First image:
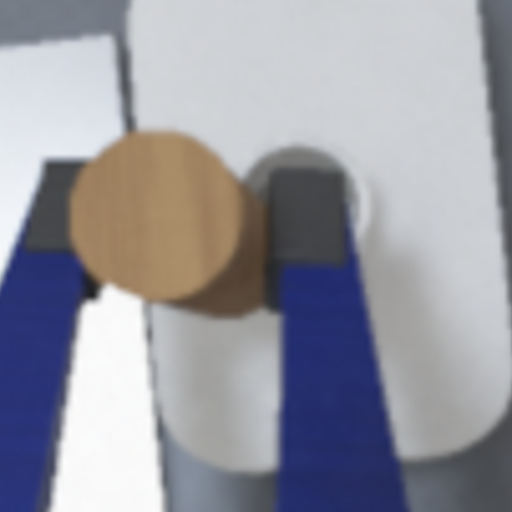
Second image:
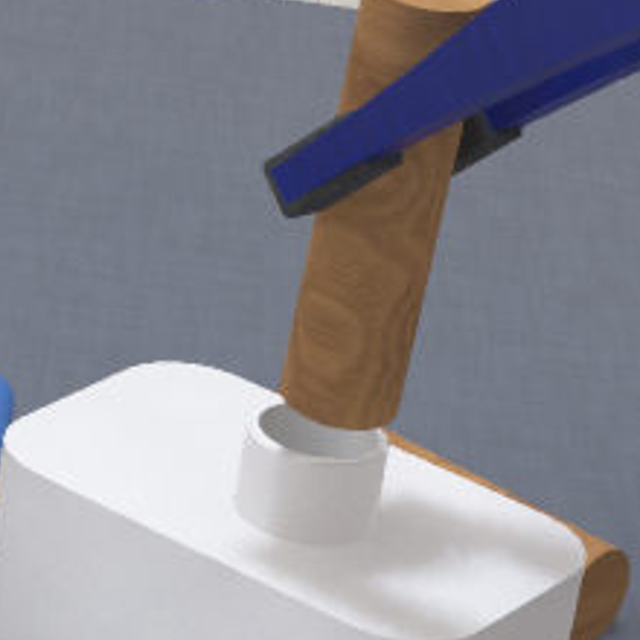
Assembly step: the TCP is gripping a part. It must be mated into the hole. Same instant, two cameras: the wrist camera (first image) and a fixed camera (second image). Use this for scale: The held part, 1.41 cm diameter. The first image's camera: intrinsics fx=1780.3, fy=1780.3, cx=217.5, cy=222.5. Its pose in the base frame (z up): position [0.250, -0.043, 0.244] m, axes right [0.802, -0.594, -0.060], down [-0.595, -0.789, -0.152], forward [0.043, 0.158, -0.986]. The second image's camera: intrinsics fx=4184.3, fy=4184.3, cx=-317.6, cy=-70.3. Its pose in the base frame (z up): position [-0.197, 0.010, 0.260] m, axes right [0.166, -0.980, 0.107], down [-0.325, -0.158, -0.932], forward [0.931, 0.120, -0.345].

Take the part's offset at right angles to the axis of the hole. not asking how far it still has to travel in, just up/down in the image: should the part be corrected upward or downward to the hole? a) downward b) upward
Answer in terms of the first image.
b
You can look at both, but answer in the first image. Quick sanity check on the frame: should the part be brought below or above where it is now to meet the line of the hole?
Above
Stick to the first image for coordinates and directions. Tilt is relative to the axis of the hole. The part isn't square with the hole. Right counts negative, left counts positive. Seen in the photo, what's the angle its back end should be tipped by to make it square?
-3°
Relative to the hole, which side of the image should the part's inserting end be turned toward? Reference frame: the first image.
Left
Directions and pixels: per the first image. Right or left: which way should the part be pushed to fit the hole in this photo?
It should be pushed to the right.
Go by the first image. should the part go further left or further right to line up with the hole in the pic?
further right
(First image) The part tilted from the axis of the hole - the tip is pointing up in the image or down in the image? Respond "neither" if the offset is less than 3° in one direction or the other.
up
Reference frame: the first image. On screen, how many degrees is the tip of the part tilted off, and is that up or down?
4°, up
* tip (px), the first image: (226, 256)
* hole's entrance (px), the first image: (297, 206)
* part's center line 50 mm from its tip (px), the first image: (163, 219)
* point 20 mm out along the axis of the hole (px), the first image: (294, 176)
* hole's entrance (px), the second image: (318, 430)
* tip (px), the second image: (338, 398)
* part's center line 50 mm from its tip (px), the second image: (421, 21)
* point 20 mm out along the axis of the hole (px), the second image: (345, 281)
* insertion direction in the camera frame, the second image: [-0.11, 0.93, 0.35]
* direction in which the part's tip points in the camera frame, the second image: [-0.12, 0.90, 0.42]
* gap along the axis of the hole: 9.7 mm
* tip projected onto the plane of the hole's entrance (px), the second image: (325, 470)
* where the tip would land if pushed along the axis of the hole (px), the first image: (231, 267)
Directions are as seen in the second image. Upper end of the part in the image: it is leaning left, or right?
right
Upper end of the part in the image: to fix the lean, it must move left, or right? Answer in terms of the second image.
left
